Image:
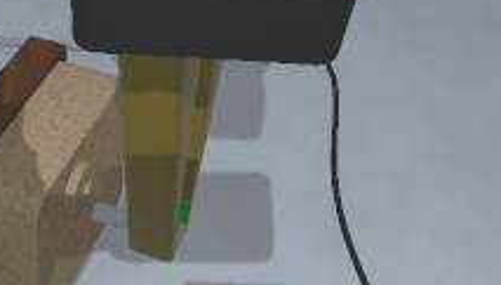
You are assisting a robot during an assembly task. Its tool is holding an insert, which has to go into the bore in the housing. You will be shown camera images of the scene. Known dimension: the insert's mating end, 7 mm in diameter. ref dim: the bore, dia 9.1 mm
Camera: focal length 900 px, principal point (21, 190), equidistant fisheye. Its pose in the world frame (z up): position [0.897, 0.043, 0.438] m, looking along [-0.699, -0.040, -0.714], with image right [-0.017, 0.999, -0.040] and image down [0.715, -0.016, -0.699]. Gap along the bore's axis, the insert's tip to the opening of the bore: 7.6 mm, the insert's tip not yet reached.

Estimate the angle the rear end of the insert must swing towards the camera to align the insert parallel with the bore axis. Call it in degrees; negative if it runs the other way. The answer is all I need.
-2

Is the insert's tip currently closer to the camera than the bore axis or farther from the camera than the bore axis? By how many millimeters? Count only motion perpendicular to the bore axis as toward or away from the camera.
Hard to tell from this view: somewhere between 13.0 mm closer and 1.0 mm farther. I'd look again from closer, or from another side.

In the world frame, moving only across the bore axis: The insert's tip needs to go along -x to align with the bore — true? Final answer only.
Yes

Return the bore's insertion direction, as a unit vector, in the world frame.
[-0.44, -0.90, 0.00]

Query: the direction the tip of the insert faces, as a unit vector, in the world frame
[-0.44, -0.90, -0.04]

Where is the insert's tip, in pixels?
(95, 210)

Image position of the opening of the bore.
(85, 190)

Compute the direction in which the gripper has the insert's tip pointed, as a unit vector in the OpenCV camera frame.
[-0.89, -0.27, 0.37]

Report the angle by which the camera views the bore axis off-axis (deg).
74°

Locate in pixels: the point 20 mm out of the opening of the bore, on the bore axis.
(134, 206)

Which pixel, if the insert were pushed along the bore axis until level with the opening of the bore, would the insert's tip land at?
(76, 204)

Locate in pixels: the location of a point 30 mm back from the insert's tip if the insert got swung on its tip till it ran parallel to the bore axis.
(172, 236)
